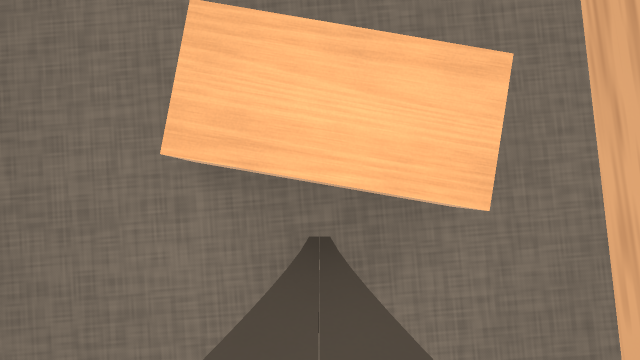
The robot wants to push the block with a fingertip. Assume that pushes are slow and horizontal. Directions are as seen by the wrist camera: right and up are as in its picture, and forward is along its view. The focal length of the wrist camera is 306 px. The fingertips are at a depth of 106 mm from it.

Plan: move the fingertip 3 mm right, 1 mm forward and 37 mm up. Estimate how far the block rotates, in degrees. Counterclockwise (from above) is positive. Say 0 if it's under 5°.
0

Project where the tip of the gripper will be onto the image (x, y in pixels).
[329, 146]

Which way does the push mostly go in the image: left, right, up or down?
up

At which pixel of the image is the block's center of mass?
[335, 114]

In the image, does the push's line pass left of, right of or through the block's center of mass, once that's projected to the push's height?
Through it
